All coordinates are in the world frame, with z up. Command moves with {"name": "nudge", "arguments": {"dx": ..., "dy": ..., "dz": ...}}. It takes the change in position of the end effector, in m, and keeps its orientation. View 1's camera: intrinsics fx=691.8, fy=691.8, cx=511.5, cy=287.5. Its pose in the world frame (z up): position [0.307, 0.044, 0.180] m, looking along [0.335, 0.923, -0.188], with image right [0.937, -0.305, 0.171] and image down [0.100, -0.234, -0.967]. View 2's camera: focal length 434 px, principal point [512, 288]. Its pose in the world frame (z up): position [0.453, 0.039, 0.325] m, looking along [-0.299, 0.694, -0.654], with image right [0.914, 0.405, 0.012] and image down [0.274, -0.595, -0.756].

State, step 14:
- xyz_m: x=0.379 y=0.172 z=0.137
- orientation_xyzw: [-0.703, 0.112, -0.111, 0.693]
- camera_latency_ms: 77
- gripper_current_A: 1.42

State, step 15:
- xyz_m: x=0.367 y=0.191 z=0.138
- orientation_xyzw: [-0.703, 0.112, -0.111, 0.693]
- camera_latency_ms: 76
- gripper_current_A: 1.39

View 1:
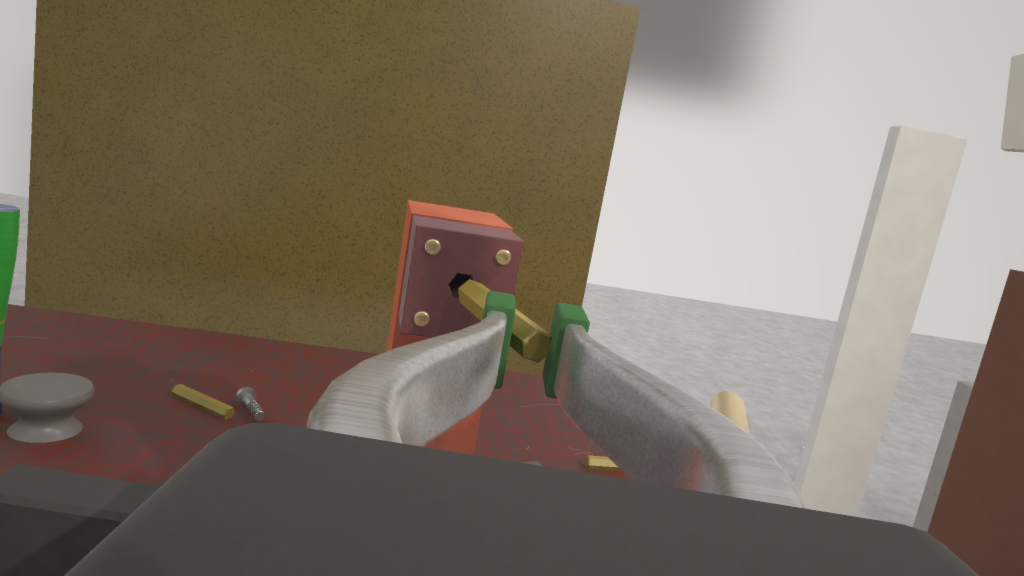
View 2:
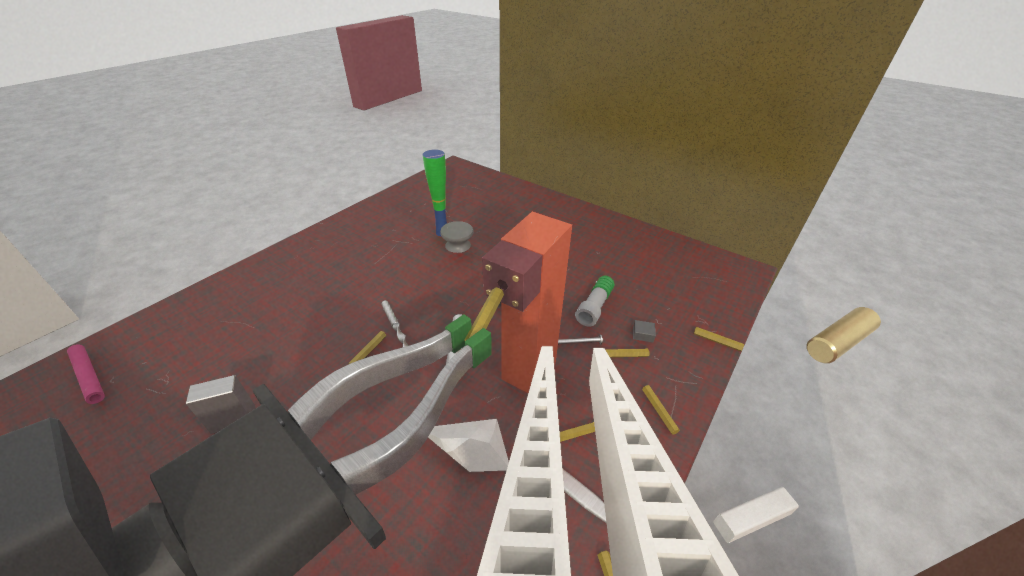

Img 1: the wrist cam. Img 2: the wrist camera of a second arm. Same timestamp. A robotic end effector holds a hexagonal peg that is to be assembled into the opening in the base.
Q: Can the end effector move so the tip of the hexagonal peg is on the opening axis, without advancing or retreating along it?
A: {"name": "nudge", "arguments": {"dx": -0.001, "dy": 0.000, "dz": 0.000}}

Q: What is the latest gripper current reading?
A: 1.39 A
